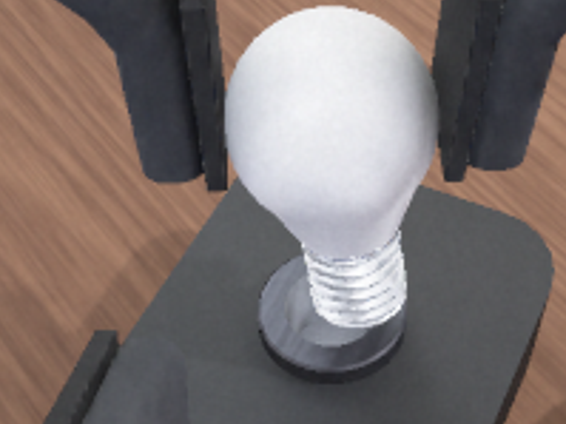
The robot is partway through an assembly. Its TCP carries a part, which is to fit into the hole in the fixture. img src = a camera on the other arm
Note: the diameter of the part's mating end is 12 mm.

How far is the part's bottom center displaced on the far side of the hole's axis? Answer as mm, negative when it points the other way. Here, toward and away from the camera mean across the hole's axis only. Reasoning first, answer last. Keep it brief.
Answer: Bottom at (360, 297), hole at (331, 306)
Gap along the axis ≈ 5.6 mm
Pushed straight in, it lands at (360, 322)
Its miss has a component of 17.3 px to the near side
Scale that way ≈ 6.23 px/mm
Offset = 17.3 / 6.23 = 2.8 mm
=> -2.8

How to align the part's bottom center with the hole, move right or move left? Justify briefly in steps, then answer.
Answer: Bottom at (360, 297), hole at (331, 306)
Gap along the axis ≈ 5.6 mm
Pushed straight in, it lands at (360, 322)
Its miss has a component of 28.2 px right
Scale that way ≈ 7.56 px/mm
Offset = 28.2 / 7.56 = 3.7 mm
=> left

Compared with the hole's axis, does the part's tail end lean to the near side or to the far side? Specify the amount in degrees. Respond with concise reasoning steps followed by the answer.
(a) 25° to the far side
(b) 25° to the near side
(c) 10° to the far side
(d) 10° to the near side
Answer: Bottom at (360, 297)
30 mm back along its center line: (325, 88)
If it were straight, that would be at (361, 120)
The difference has a component of 37.4 px to the far side
At about 7.0 px/mm, that's 37.4 / 7.0 = 5.3 mm
Its tail end leans asin(5.3 / 30) = 10° that way, so its bottom points to the near side
=> c

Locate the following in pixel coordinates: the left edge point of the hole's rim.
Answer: (284, 306)

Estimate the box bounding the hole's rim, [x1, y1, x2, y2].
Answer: [284, 268, 379, 345]

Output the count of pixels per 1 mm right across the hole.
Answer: 7.5

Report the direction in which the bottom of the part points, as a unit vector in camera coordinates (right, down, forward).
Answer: [0.14, 0.66, 0.74]

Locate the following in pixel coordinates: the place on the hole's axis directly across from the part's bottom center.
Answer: (330, 280)
